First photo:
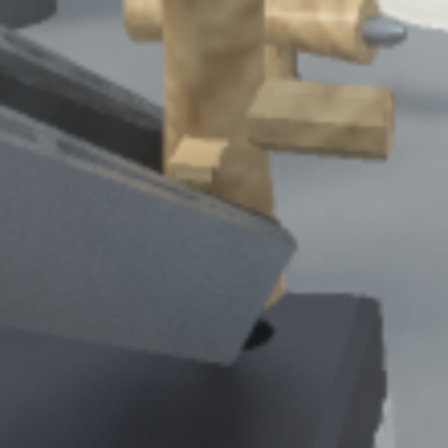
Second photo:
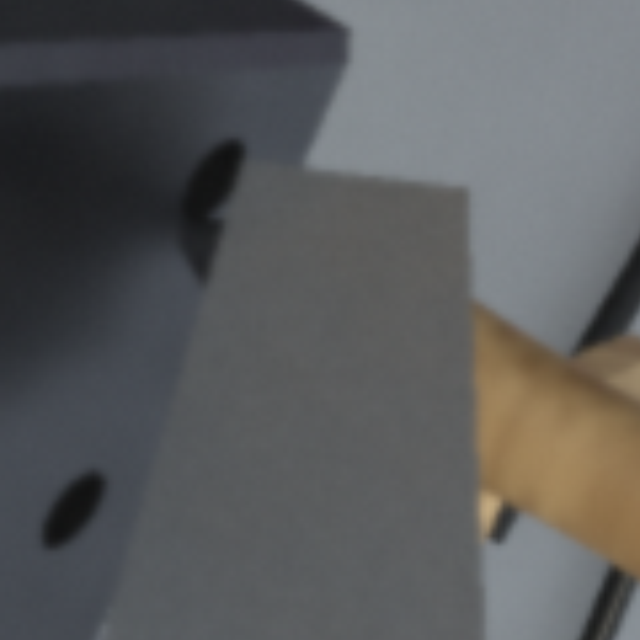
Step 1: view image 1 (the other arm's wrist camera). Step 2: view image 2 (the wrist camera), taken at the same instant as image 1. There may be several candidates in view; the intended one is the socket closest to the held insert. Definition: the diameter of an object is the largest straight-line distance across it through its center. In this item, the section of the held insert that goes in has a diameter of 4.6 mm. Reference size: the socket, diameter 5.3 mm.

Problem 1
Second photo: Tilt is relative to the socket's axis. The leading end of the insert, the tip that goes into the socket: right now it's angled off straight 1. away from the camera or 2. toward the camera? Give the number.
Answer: 2
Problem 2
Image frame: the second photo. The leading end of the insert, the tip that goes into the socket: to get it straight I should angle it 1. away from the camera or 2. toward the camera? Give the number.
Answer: 1
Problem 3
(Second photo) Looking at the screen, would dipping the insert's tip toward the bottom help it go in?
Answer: No
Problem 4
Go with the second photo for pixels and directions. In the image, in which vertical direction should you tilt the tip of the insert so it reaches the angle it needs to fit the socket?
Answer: Up
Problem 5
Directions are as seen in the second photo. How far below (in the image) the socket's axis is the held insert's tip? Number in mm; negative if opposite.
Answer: +3.1
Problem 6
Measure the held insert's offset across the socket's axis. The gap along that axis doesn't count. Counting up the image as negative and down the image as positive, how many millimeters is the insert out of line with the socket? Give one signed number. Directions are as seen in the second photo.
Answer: +3.1 mm
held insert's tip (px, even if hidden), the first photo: (224, 347)
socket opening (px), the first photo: (244, 333)
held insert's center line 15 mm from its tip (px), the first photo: (218, 191)
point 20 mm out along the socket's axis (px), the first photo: (218, 127)
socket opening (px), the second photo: (214, 180)
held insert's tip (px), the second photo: (189, 233)
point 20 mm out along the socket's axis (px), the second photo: (505, 370)
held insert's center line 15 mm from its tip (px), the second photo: (418, 363)
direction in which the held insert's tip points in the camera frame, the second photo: [-0.81, -0.43, 0.40]
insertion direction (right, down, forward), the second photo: [-0.76, -0.47, 0.45]
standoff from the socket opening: 0.5 mm
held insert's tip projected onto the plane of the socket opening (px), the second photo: (183, 229)
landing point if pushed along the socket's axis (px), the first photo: (224, 352)
